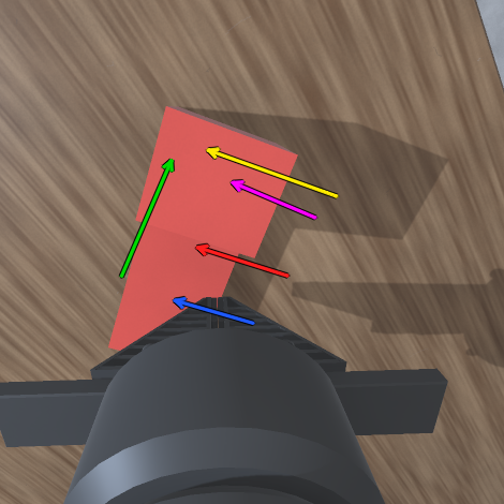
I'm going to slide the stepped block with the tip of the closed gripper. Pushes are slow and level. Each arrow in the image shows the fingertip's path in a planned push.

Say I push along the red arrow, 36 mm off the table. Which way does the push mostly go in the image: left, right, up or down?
left

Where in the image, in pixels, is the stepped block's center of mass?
(195, 227)

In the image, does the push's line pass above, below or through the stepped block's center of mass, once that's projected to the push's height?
Through it

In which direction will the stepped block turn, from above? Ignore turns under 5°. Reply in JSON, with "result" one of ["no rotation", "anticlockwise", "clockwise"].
{"result": "no rotation"}
